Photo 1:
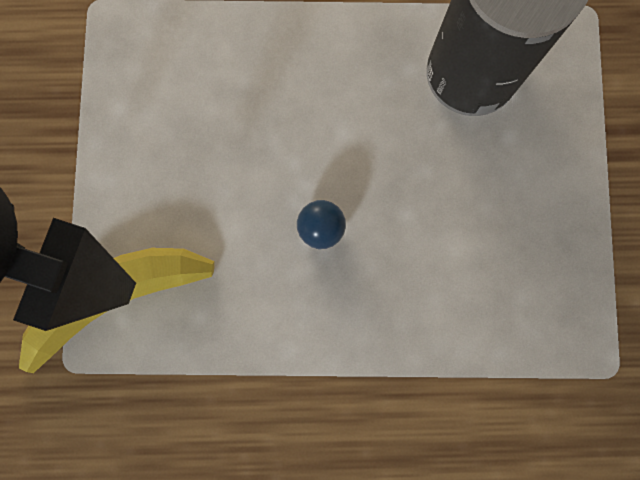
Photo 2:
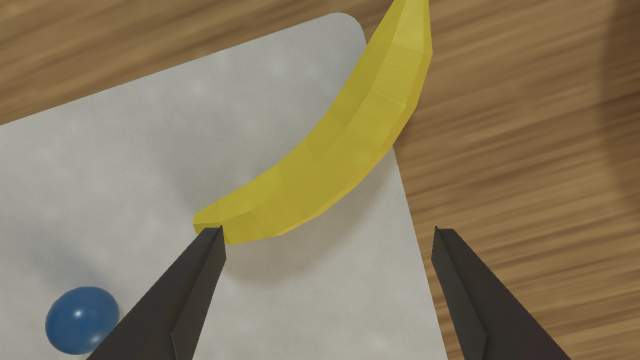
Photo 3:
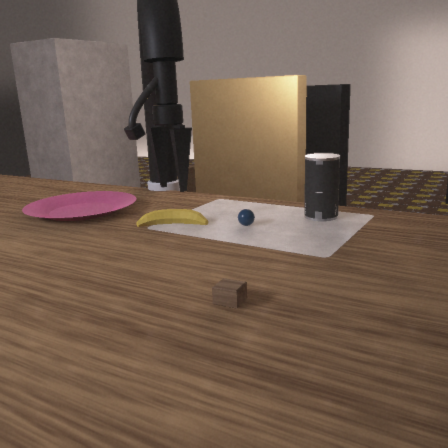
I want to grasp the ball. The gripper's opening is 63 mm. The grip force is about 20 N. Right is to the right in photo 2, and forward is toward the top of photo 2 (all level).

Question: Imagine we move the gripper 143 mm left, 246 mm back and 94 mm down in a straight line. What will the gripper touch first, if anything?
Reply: The table
